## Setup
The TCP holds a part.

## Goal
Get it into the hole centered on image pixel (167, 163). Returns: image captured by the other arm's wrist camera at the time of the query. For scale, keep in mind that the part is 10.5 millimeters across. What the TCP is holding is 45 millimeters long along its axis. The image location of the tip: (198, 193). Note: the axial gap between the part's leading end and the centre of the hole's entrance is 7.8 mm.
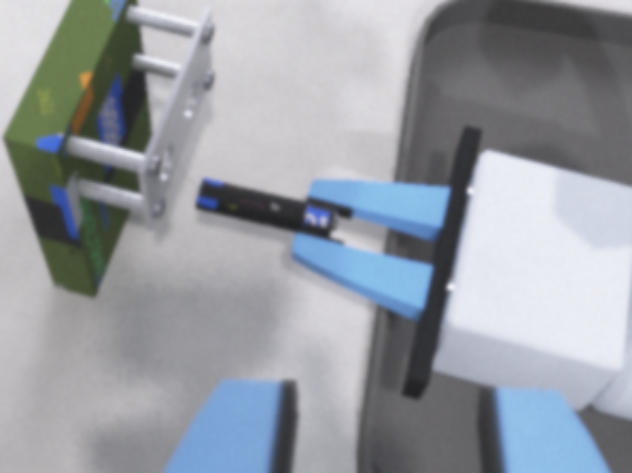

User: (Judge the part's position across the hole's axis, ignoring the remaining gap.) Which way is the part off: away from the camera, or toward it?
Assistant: away
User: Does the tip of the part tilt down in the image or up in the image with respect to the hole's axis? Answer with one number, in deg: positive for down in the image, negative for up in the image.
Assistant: 2
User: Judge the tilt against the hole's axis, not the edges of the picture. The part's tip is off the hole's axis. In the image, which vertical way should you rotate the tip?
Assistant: Up
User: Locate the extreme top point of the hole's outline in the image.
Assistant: (172, 143)
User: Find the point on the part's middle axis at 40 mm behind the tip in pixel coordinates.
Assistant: (320, 221)
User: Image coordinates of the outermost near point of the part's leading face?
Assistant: (197, 192)
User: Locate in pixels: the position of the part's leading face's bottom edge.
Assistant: (195, 208)
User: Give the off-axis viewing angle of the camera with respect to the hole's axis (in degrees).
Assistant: 78°
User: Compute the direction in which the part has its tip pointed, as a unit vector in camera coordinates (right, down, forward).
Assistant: [-0.97, -0.23, 0.01]
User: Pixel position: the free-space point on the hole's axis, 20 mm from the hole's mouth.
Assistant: (231, 180)
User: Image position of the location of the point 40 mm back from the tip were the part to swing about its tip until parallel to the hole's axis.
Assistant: (319, 225)
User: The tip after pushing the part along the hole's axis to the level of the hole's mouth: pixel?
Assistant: (175, 186)
